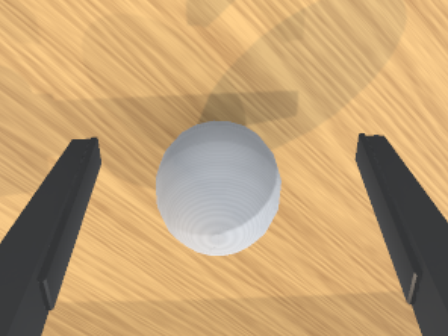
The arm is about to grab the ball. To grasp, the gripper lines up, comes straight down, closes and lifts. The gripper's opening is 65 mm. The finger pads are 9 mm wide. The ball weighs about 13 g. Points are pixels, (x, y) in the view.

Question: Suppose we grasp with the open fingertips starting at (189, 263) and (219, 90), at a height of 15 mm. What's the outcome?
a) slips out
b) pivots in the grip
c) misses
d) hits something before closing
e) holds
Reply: e
